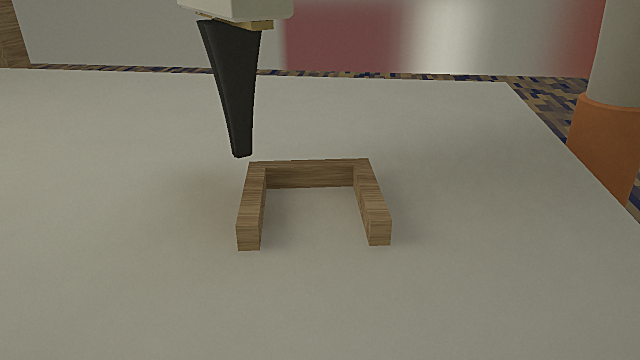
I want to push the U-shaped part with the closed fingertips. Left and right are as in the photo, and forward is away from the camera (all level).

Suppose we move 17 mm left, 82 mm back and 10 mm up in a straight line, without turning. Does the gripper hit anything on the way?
No
